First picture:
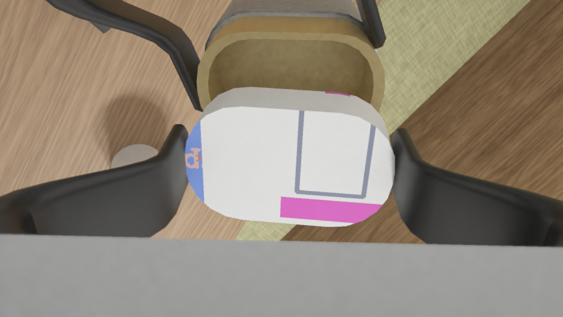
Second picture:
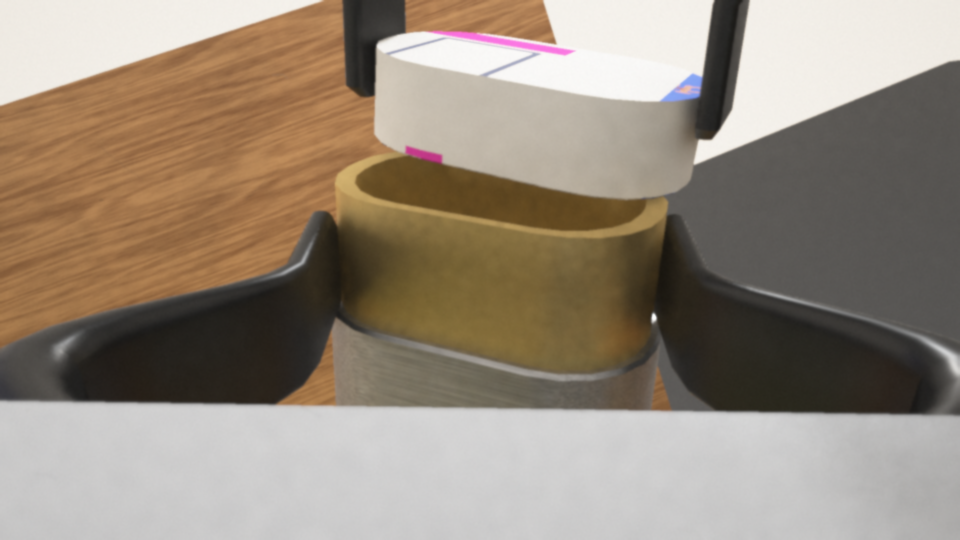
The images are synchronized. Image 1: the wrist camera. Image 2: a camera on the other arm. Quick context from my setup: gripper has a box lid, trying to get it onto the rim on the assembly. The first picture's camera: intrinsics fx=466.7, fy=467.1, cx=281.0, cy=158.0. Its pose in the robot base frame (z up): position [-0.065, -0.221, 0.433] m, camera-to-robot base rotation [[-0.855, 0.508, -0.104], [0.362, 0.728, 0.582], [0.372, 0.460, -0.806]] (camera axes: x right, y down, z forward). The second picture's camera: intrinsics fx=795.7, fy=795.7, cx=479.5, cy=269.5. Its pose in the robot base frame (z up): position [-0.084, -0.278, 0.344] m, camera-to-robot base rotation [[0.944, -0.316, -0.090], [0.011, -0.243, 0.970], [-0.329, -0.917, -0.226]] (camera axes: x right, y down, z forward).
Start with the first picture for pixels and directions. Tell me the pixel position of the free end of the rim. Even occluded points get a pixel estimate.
(290,89)
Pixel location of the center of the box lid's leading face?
(291,145)
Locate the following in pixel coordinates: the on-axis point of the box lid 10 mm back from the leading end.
(289,162)
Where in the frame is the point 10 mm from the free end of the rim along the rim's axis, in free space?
(290,103)
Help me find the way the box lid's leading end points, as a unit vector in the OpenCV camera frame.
[0.09, -0.47, 0.88]
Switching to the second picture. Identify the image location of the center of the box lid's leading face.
(529,149)
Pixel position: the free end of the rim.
(497,187)
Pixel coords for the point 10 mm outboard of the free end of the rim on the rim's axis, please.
(500,119)
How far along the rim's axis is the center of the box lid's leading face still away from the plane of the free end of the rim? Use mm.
2 mm
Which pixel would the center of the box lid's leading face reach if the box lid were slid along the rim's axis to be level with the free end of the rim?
(528,159)
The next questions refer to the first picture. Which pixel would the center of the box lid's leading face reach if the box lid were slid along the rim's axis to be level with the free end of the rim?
(291,142)
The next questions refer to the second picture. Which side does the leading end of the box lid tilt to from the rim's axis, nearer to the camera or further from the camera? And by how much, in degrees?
1.3° further
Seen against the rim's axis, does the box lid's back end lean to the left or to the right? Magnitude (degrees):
3.4° right
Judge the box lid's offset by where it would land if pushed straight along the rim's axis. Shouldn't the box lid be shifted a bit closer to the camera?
Yes
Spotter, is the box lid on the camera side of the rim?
No
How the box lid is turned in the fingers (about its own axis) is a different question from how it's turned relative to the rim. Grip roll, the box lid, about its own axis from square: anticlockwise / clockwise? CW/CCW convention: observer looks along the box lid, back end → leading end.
Clockwise
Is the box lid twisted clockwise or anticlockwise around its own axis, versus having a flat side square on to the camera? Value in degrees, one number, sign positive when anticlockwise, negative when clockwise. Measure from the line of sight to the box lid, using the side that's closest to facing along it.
-19.2
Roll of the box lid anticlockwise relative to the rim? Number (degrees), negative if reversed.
-1.1
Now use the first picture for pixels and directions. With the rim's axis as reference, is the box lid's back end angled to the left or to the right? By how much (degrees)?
3.6° left
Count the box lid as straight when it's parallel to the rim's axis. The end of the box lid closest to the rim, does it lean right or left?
It leans right.
